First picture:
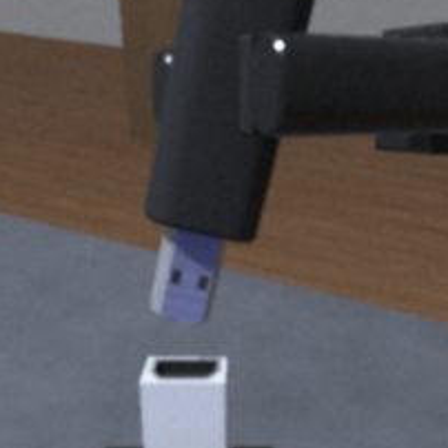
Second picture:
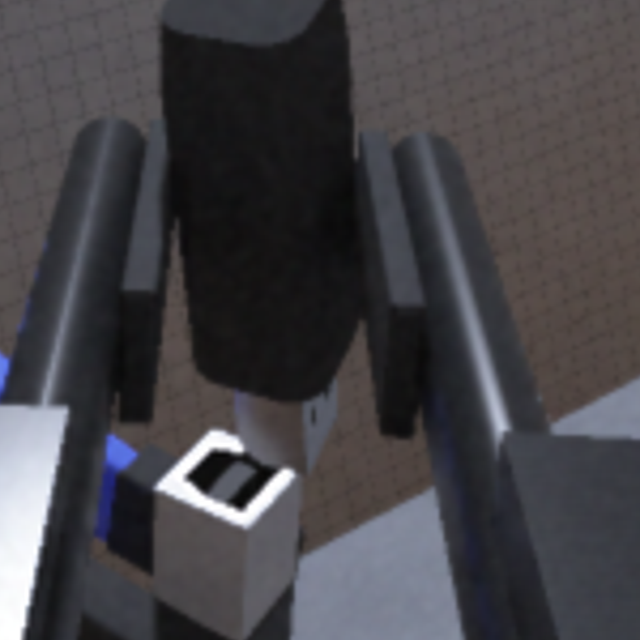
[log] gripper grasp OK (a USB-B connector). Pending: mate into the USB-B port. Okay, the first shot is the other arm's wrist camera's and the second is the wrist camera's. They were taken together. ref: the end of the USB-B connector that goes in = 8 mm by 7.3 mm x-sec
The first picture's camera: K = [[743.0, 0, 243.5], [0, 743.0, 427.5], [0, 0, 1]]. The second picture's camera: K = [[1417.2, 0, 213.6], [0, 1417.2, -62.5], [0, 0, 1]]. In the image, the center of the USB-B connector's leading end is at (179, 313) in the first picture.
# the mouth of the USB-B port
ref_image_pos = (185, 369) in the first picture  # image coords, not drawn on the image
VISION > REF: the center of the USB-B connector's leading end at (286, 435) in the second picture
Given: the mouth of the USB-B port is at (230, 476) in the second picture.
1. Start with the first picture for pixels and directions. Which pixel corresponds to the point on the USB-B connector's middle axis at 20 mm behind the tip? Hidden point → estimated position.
(212, 162)
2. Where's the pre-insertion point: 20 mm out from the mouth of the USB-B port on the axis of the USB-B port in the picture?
(180, 213)
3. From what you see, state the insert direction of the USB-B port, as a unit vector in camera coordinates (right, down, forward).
[0.00, 0.92, 0.40]
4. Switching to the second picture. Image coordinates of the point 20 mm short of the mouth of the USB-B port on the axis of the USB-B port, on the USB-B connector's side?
(239, 291)
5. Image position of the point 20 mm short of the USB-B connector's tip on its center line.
(273, 272)
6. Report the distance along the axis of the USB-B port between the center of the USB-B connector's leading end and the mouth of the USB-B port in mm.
6 mm
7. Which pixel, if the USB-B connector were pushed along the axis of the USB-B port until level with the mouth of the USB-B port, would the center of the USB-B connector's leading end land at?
(283, 491)
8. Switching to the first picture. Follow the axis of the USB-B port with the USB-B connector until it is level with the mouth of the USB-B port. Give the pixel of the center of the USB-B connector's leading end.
(181, 356)
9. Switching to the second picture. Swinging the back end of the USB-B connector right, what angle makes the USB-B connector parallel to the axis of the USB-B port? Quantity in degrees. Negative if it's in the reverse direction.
6
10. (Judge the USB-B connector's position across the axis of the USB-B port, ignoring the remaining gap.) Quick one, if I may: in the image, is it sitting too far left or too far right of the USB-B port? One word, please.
right
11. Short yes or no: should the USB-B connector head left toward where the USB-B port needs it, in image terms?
Yes
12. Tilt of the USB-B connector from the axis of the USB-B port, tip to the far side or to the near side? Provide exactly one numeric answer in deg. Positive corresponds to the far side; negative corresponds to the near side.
12
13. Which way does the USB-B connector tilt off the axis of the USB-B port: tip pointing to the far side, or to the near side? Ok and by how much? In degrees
12° to the far side
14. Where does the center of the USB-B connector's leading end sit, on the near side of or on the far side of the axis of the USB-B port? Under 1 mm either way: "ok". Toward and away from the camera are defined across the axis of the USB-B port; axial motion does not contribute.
near side
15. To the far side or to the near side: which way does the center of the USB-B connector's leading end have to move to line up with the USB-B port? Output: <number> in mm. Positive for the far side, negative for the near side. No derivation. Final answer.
2
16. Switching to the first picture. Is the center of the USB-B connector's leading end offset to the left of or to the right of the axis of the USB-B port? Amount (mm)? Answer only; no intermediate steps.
1 mm left
